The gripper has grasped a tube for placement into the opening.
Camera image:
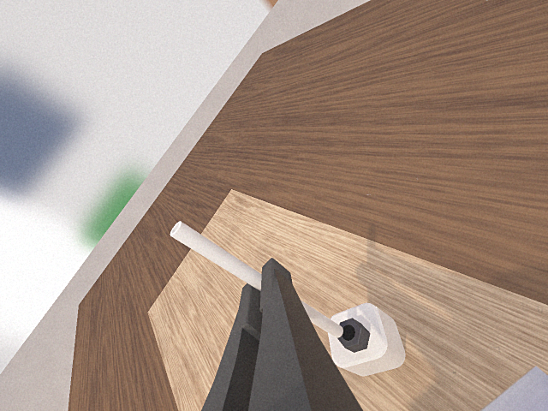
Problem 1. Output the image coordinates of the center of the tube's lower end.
(338,331)
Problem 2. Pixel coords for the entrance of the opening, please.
(348,332)
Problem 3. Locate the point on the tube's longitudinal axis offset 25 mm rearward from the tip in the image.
(311,314)
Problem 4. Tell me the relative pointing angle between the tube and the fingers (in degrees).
71
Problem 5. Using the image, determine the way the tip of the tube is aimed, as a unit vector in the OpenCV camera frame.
[0.68, 0.57, 0.47]
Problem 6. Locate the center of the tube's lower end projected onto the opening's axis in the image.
(344,330)
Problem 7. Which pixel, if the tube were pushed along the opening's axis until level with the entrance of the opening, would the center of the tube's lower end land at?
(341,333)
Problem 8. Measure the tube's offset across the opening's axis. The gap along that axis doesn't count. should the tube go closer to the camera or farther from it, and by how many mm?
closer to the camera, 3.8 mm
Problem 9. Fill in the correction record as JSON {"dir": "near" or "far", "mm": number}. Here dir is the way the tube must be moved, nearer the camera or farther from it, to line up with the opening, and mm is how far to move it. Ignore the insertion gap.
{"dir": "near", "mm": 3.8}
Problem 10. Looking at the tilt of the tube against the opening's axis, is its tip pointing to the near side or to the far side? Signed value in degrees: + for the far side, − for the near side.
-4
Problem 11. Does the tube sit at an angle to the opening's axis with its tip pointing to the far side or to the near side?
near side
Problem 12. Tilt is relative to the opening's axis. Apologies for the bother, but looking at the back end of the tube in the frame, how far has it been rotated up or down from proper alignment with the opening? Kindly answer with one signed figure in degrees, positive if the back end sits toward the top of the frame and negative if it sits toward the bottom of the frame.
+3°
